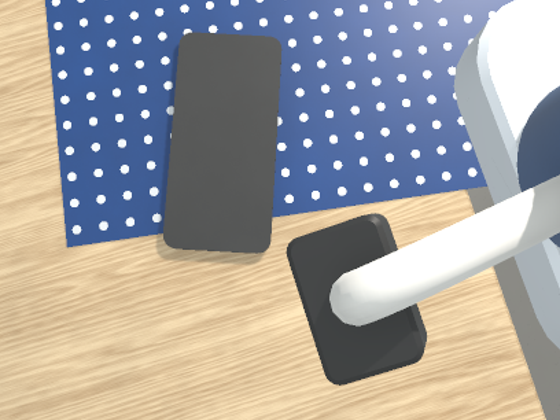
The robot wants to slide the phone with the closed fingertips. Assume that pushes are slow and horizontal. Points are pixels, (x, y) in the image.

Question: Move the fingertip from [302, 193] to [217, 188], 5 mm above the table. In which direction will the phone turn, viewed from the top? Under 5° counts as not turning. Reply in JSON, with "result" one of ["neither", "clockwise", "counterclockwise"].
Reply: {"result": "clockwise"}
